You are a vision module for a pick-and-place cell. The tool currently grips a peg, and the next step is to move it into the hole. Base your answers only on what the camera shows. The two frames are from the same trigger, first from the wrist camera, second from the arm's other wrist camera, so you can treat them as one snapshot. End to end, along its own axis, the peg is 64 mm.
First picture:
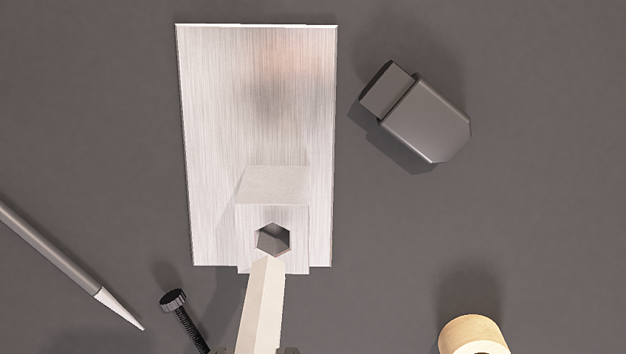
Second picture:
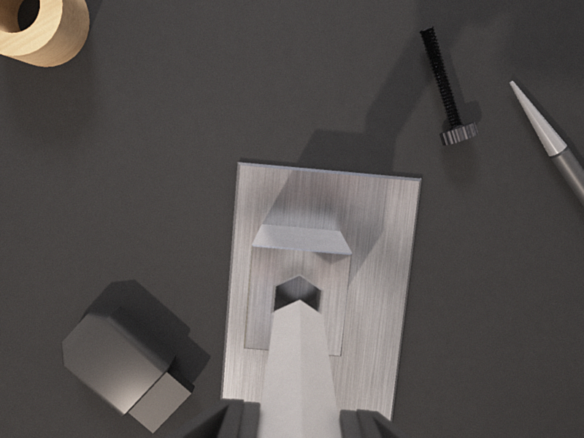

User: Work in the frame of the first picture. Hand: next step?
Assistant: It's lined up and straight, so push it straight in.
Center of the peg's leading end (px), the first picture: (268, 271)
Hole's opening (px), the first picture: (272, 240)
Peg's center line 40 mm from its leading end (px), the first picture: (258, 344)
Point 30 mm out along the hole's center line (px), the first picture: (266, 282)
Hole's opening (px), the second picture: (297, 301)
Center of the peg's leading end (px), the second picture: (297, 326)
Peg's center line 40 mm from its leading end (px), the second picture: (297, 412)
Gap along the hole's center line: 21.6 mm
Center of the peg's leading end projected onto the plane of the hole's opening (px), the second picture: (297, 300)
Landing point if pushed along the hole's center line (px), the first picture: (272, 241)
